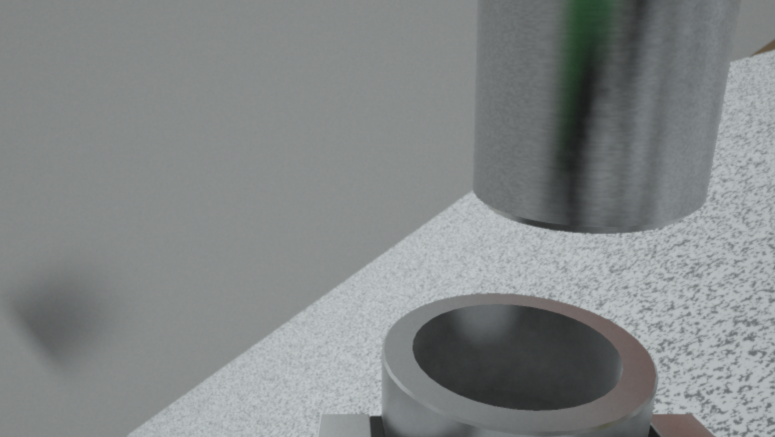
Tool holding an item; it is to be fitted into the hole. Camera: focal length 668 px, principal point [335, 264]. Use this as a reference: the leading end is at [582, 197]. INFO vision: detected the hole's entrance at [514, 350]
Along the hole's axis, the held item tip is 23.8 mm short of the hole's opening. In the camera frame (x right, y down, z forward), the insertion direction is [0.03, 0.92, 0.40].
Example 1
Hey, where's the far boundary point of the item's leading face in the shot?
[582, 170]
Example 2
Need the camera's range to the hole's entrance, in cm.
10.5 cm
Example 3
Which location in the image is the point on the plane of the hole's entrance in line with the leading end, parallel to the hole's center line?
[563, 349]
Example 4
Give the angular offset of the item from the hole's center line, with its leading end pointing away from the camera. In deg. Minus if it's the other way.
1
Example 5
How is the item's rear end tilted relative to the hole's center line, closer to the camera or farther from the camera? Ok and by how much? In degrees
Closer, 1°
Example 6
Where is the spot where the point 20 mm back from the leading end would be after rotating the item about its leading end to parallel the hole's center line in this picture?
[601, 43]
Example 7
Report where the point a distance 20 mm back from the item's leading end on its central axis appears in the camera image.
[597, 44]
